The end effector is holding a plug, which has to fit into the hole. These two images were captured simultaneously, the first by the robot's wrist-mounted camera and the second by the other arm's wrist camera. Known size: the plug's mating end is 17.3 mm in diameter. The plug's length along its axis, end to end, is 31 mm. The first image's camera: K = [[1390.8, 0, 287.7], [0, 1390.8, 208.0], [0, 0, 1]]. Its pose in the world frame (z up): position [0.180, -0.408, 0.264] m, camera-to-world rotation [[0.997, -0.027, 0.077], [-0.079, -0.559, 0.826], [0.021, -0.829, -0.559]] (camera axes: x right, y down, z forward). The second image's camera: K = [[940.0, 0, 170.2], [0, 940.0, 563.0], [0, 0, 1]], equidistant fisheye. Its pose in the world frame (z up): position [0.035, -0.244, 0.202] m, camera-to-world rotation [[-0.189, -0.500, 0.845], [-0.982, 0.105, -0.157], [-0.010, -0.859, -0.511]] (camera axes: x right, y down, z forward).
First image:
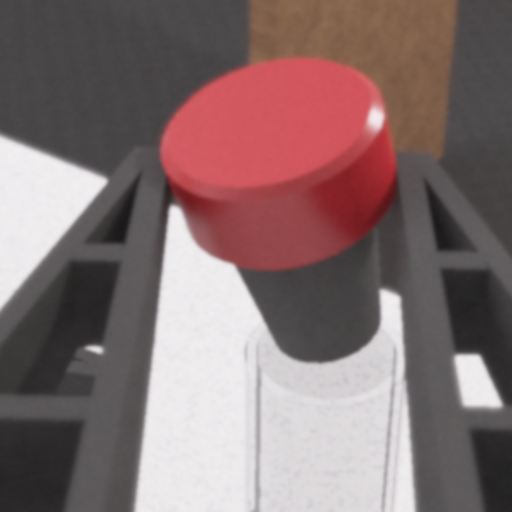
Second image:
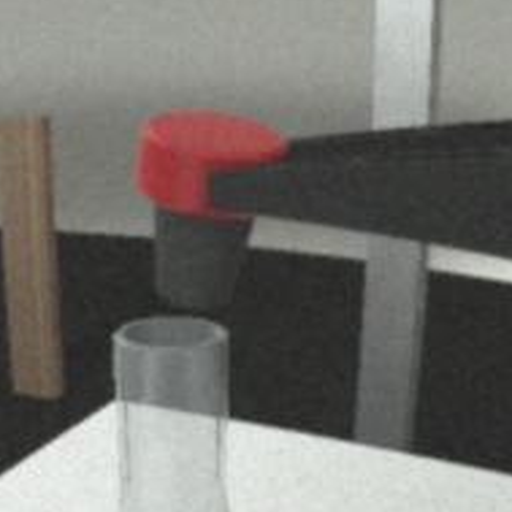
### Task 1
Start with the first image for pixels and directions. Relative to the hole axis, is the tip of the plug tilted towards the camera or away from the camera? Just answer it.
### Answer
away

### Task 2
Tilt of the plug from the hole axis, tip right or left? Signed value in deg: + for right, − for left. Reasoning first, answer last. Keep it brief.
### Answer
Tip at (327, 322)
30 mm back along its center line: (270, 123)
If it were straight, that would be at (337, 103)
The difference has a component of 65.5 px left
At about 9.37 px/mm, that's 65.5 / 9.37 = 7.0 mm
Its back end leans asin(7.0 / 30) = 13° that way, so its tip points right
Final answer: 13

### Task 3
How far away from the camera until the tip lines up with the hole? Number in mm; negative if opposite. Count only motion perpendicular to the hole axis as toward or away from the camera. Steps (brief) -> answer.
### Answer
The first image: tip at (327, 322), hole at (326, 351)
The second image: tip at (193, 290), hole at (171, 332)
Let g be the gap along the axis, d the offset away from the first image's camera, and s the offset to the right in the first image
s ≈ -0.1 mm
In the first image it looks 3.4 mm out along the axis: 0.77 g + 0.64 d = 3.4
In the second image it looks 4.1 mm across the axis (right is positive): -1.0 d - 0.06 s = 4.1
Solving: g = 7.8 mm, d = -4.1 mm
Final answer: 4.1
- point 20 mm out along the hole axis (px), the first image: (333, 219)
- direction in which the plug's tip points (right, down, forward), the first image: [0.22, 0.75, 0.62]
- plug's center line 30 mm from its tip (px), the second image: (215, 133)
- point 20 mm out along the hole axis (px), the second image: (170, 225)
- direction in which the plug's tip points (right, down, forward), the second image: [-0.11, 0.72, 0.69]
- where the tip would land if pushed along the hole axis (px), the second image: (193, 332)
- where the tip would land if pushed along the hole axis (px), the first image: (324, 372)
